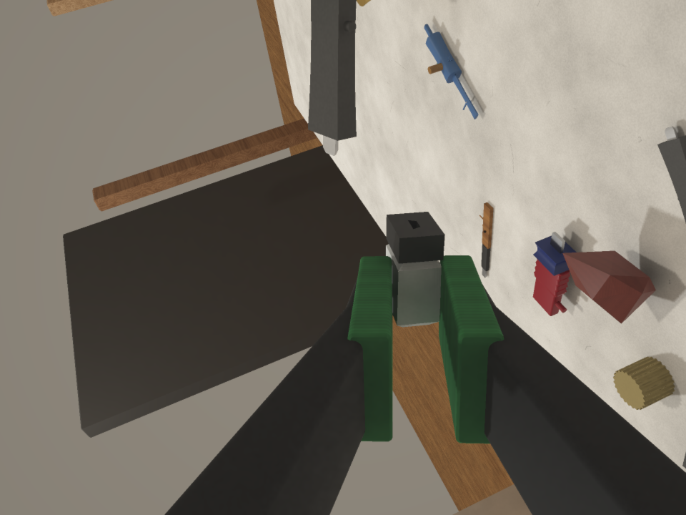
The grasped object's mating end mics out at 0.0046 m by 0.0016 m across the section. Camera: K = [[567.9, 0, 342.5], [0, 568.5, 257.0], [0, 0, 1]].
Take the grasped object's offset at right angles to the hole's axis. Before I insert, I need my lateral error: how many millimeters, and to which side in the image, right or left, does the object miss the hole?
19 mm, left

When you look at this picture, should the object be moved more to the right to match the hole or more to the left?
right

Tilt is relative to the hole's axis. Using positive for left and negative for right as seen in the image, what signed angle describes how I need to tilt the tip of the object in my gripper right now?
-2.3°

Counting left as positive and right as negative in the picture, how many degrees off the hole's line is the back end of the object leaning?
-2.3°

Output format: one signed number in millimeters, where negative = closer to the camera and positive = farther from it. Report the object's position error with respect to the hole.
15

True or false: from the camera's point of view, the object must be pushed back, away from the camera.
False
